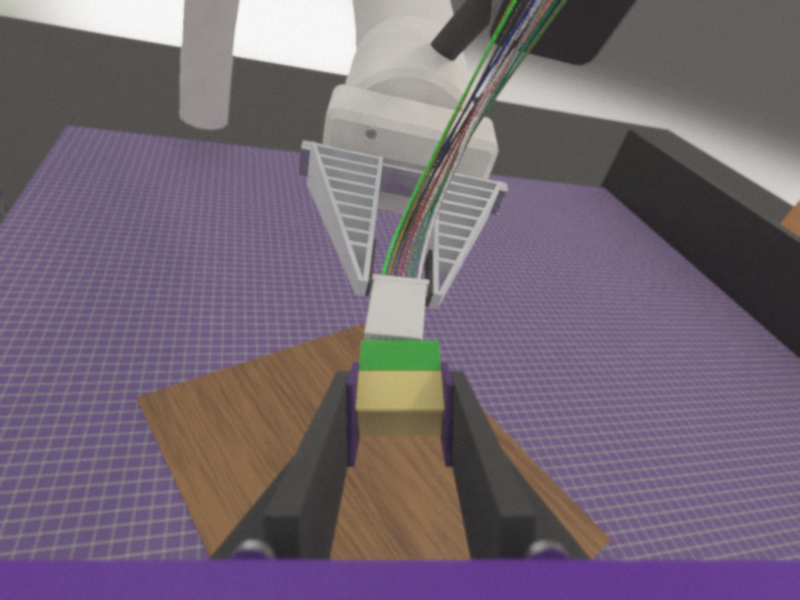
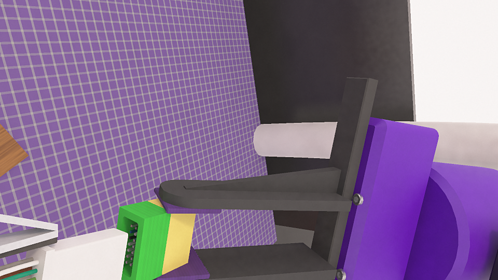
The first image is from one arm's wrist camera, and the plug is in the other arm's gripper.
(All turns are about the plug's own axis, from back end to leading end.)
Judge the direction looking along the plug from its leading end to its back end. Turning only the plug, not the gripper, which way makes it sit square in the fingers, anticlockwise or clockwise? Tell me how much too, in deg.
clockwise, 9.0°
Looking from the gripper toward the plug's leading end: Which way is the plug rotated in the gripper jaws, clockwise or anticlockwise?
clockwise
